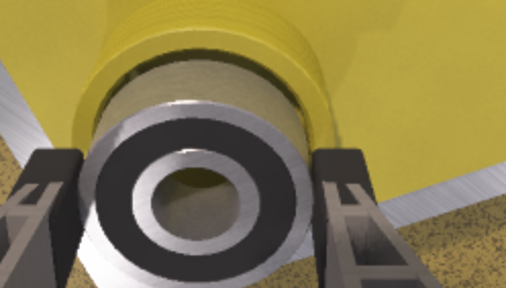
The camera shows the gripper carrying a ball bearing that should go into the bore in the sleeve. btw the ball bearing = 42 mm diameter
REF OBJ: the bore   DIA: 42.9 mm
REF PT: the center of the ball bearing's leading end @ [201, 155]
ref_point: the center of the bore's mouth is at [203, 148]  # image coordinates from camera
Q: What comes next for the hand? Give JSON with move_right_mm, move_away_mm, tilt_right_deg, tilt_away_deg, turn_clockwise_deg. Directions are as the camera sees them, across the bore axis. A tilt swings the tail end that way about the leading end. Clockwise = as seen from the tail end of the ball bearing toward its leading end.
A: {"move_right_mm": 0.2, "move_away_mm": -0.2, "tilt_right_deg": -1, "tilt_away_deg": 0, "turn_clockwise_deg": 0}
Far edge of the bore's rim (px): [192, 233]
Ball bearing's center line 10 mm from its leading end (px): [197, 188]
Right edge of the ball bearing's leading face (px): [305, 165]
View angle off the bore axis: 36°
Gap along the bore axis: 2 mm
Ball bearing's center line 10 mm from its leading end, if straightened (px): [197, 188]
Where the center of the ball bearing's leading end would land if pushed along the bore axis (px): [202, 148]
